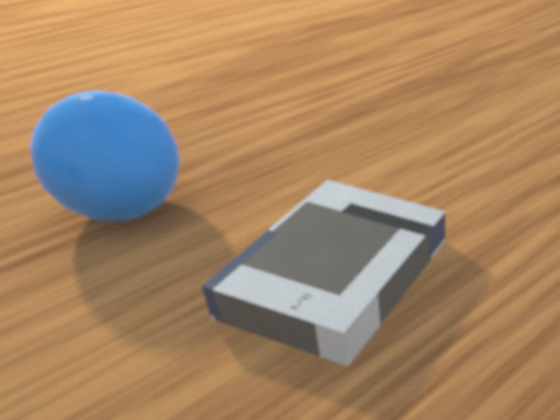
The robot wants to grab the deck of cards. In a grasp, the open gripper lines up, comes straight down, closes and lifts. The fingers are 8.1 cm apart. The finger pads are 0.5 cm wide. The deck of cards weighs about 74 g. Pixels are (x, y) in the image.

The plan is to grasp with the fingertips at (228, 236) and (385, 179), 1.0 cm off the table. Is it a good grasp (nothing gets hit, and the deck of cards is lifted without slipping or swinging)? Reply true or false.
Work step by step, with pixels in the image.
Way in: clear.
The fingers overlap it by 0.7 cm from their tips.
They meet a corner or a slope.
That's too steep for friction to hold.
Answer: false
